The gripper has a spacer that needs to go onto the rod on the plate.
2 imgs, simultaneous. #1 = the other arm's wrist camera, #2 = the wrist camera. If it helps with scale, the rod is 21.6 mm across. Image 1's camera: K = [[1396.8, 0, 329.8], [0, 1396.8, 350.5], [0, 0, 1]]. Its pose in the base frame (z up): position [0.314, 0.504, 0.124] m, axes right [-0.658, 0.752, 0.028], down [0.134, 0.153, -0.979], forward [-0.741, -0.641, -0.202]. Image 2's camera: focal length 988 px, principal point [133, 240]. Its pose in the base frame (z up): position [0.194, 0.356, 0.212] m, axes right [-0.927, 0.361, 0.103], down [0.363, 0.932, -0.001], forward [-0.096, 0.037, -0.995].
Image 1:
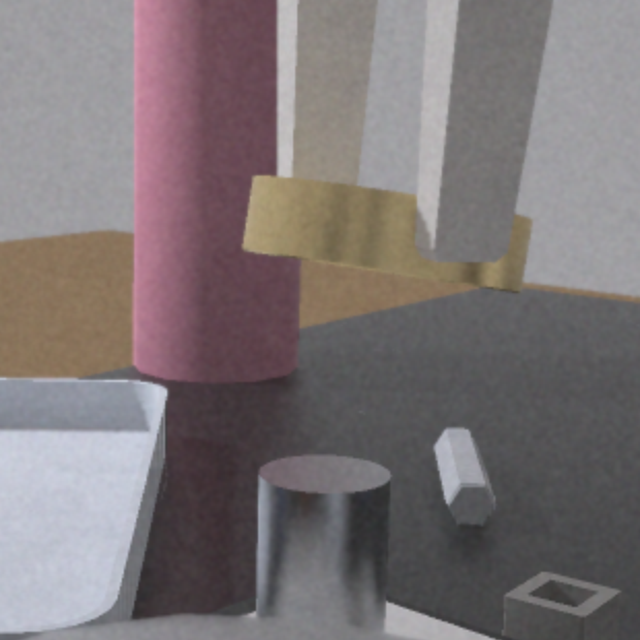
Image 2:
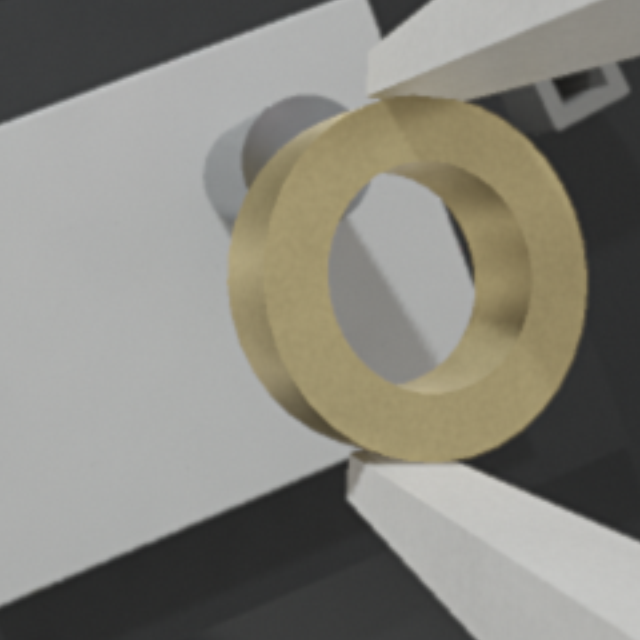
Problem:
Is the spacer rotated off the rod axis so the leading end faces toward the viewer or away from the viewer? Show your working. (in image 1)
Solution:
If it were straight, the spacer would be seen about 82° from end-on
It's seen about 90° from end-on
Its rear end leans 90 - 82 = 8° away from the viewer, so its leading end points toward the viewer
Answer: Toward
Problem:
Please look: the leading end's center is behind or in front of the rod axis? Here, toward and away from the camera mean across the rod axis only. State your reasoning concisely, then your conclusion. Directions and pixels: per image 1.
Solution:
Image 1: leading end at [381, 272], rod at [324, 473]
Image 2: leading end at [383, 278], rod at [307, 162]
Let g be the gap along the axis, d the offset away from image 1's camera, and s the offset to the right in image 1
s ≈ 7.7 mm
In image 1 it looks 29.7 mm out along the axis: 0.96 g + 0.29 d - 0.01 s = 29.7
In image 2 it looks 16.3 mm across the axis (down is positive): -0.71 d + 0.7 s = 16.3
Solving: g = 35.7 mm, d = -15.4 mm
Answer: In front
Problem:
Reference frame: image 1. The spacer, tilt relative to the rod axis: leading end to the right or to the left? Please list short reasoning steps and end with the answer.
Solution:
Leading end at [381, 272]
10 mm back along its center line: [391, 204]
If it were straight, that would be at [383, 204]
The difference has a component of 8.5 px to the right
At about 6.85 px/mm, that's 8.5 / 6.85 = 1.2 mm
Its rear end leans asin(1.2 / 10) = 7° that way, so its leading end points to the left
Answer: Left
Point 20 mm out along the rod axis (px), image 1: [328, 353]
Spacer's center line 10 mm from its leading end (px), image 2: [429, 276]
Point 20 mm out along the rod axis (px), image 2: [348, 150]
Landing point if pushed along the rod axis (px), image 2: [303, 270]
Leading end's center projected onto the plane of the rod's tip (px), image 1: [372, 503]
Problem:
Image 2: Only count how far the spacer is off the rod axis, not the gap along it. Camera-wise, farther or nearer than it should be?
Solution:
Nearer
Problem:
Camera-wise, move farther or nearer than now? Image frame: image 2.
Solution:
Farther
